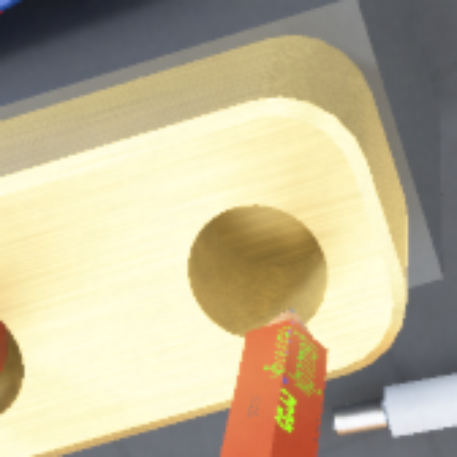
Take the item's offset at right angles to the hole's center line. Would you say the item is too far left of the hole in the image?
No
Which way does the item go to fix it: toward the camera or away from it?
Toward the camera, 3.5 mm.
